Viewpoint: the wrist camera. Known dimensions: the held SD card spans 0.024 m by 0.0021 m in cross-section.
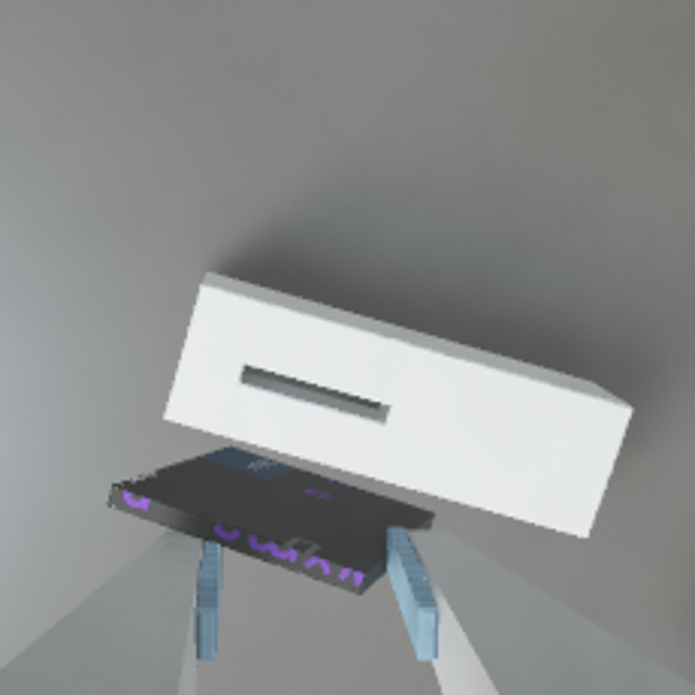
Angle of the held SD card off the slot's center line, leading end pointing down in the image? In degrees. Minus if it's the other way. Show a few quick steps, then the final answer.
Leading end at x=328, y=487
30 mm back along its center line: x=239, y=534
If it were straight, that would be at x=349, y=572
The difference has a component of 32.1 px up in the image
At about 11.07 px/mm, that's 32.1 / 11.07 = 2.9 mm
Its back end leans asin(2.9 / 30) = 6° that way, so its leading end points down in the image
Answer: 6
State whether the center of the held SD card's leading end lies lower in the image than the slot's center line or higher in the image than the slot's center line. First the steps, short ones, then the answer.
Leading end at x=328, y=487, slot at x=315, y=394
Gap along the axis ≈ 69.5 mm
Pushed straight in, it lands at x=302, y=383
Its miss has a component of 11.0 px up in the image
Scale that way ≈ 6.02 px/mm
Offset = 11.0 / 6.02 = 1.8 mm
Answer: higher
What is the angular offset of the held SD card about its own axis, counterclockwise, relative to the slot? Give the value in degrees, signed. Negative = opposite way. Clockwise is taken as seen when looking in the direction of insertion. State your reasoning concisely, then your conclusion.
Across its leading end, its midline runs from x=325, y=496 to x=330, y=478
Matched to the slot, that would run from x=325, y=496 to x=331, y=478
So it's rolled about 2° counterclockwise
Answer: 2
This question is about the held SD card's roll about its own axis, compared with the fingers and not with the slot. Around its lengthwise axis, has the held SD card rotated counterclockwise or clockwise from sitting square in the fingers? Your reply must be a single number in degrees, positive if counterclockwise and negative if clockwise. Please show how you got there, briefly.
Across its leading end, its midline runs from x=325, y=496 to x=330, y=478
Square in the fingers, that would run from x=328, y=496 to x=328, y=477
So it's rolled about 16° clockwise
Answer: -16
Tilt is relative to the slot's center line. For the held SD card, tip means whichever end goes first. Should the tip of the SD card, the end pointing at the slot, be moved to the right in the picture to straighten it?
No
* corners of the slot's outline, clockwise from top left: x=244, y=364, x=391, y=406, x=385, y=424, x=239, y=382
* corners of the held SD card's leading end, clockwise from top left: x=231, y=445, x=435, y=512, x=430, y=531, x=226, y=463
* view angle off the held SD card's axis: 17°
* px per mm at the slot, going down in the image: 6.0
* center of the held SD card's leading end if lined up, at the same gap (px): x=347, y=503
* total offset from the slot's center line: 2.8 mm
